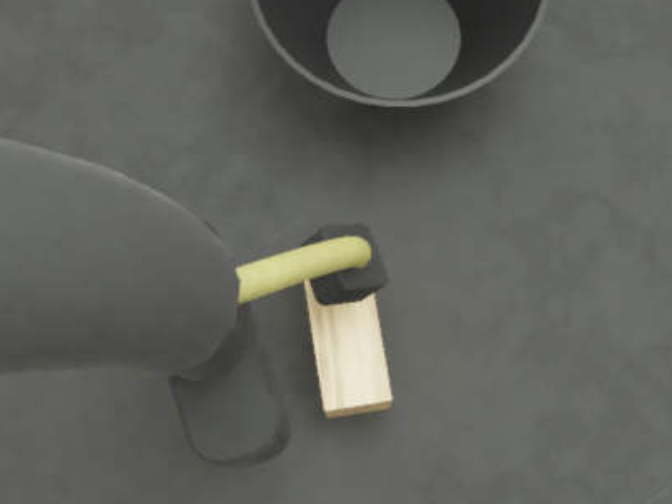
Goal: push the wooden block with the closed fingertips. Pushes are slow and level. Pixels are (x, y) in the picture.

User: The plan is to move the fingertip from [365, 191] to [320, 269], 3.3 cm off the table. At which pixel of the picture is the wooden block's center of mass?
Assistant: [345, 330]

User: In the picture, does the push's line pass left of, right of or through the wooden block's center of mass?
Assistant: Left of it

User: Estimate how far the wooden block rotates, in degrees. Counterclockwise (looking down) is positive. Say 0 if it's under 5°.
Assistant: 14
